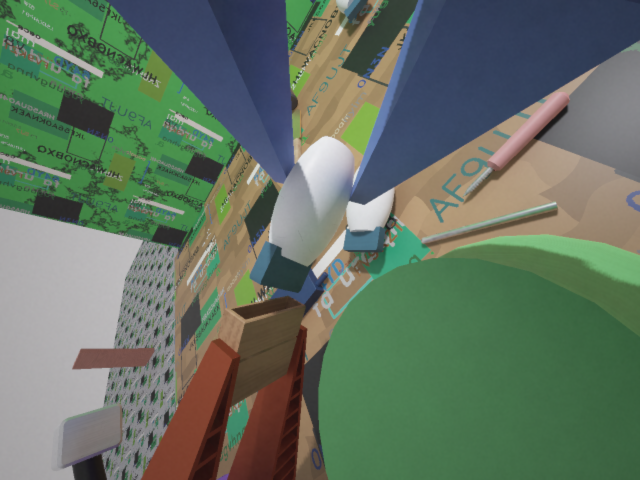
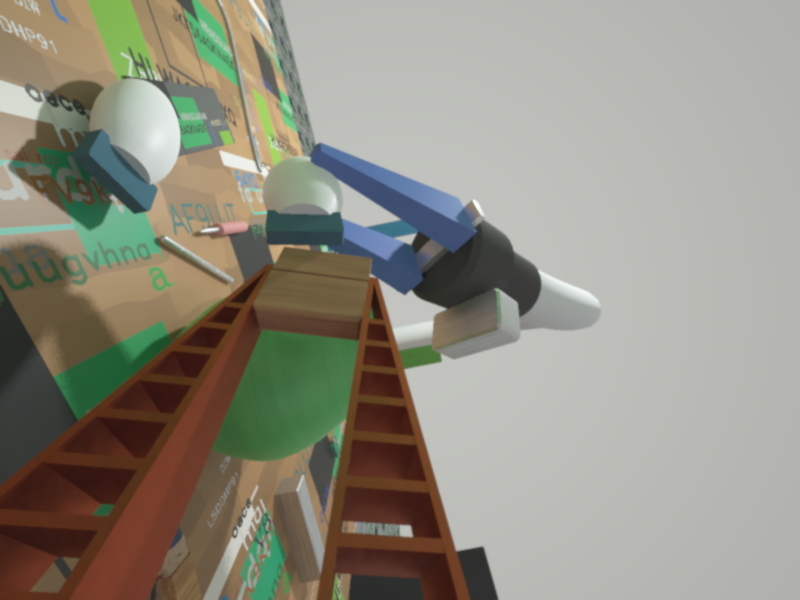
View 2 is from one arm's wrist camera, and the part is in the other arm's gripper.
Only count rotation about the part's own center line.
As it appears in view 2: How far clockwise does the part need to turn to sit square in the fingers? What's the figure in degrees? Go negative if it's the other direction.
29
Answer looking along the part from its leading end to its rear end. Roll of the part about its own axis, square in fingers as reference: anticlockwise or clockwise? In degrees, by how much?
29° anticlockwise
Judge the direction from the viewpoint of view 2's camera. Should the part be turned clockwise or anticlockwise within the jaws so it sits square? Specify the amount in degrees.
29° clockwise
